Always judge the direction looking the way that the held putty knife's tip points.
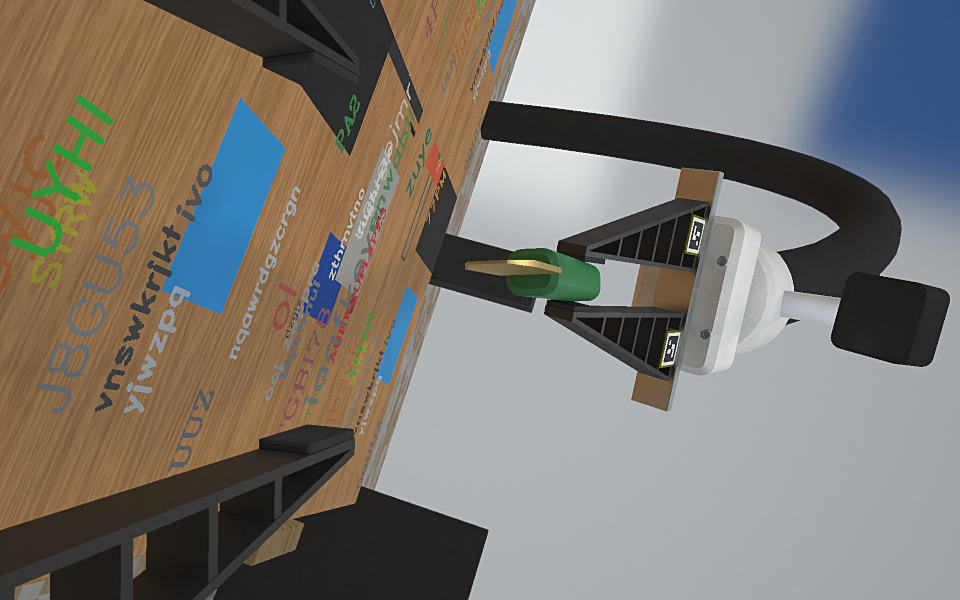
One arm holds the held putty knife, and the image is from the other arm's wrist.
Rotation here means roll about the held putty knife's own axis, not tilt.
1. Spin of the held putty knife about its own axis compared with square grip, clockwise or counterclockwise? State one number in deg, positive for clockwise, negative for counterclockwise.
+13

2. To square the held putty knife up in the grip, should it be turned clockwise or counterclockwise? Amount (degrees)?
13° counterclockwise

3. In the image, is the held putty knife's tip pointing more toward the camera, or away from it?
Toward
